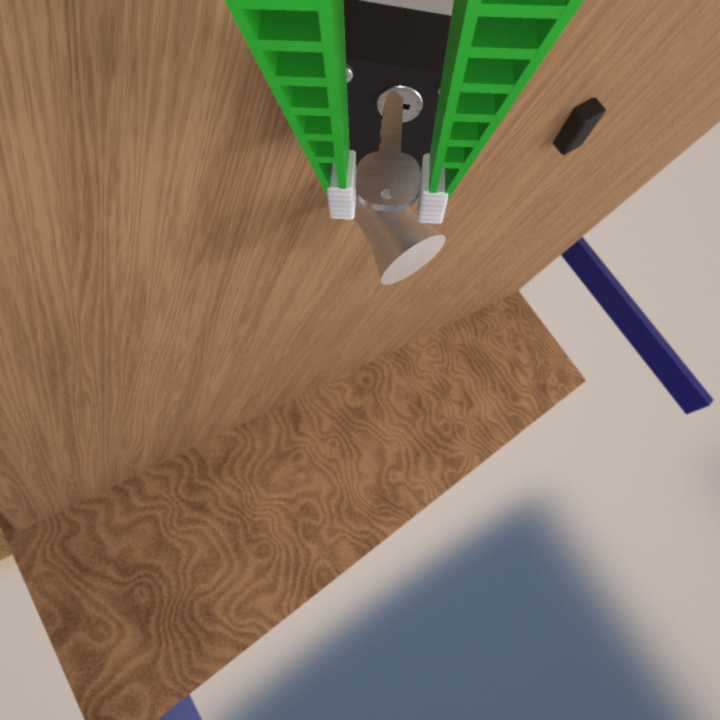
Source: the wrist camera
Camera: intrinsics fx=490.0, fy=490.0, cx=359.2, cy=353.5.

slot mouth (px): [399, 105]
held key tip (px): [392, 93]
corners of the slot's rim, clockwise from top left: [389, 101], [410, 104], [408, 109], [388, 106]
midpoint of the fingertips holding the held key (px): [386, 202]
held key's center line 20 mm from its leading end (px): [390, 140]
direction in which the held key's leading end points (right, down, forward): [0.07, -0.95, 0.31]
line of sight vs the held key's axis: 44°
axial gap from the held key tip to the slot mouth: 7.9 mm
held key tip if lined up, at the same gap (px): [398, 122]

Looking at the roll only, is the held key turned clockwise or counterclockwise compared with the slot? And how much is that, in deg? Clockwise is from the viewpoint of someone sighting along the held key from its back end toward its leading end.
8° counterclockwise

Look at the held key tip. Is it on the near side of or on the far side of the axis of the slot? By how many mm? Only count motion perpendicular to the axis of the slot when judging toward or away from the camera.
13.0 mm to the near side

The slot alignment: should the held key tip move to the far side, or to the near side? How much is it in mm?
13.0 mm to the far side

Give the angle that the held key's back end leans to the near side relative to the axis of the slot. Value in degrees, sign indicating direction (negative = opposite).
0
